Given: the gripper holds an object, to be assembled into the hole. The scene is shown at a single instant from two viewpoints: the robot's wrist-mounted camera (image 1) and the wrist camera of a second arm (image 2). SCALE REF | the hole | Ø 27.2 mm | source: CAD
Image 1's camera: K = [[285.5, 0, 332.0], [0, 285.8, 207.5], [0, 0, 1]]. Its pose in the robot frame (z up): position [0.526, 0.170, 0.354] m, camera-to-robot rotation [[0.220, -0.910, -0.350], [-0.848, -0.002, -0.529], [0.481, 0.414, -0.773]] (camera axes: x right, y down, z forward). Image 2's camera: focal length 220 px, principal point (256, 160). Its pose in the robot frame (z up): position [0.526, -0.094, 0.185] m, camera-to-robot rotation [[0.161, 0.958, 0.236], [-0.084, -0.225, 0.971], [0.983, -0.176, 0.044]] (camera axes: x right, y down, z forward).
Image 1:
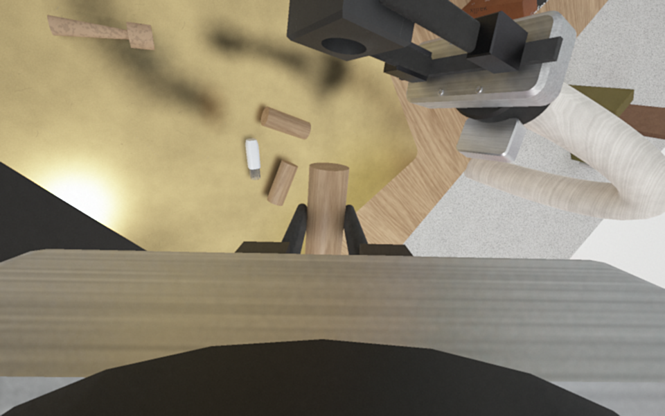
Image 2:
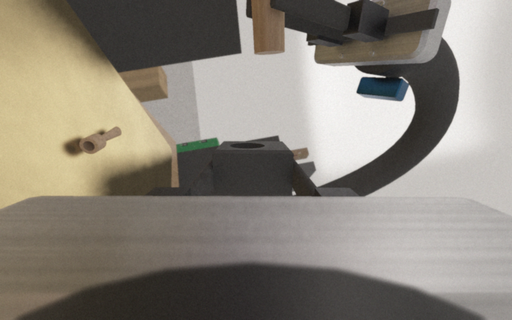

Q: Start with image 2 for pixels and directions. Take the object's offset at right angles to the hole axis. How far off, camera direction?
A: 10.9 mm too far from the camera.

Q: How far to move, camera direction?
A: 10.9 mm toward the camera.

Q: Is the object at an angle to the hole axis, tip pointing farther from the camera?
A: yes

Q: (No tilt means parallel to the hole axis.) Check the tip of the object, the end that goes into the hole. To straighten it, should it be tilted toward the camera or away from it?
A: Toward the camera

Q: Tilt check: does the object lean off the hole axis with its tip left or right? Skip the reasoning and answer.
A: right
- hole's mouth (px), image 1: (343, 46)
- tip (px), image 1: (329, 166)
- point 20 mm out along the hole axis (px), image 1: (339, 82)
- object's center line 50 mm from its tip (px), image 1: (323, 244)
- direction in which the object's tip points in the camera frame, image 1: [0.08, -0.94, -0.33]
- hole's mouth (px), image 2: (247, 145)
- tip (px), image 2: (269, 52)
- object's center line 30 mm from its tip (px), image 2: (267, 6)
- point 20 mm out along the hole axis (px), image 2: (247, 119)
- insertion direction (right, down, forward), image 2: [-0.01, 0.97, 0.22]
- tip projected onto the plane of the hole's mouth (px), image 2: (267, 143)
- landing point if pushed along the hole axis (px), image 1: (346, 34)

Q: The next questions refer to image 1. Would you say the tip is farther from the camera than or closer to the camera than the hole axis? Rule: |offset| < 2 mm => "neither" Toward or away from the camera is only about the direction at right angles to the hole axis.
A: closer

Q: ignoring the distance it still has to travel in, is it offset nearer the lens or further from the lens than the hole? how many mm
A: nearer the lens, 19.6 mm
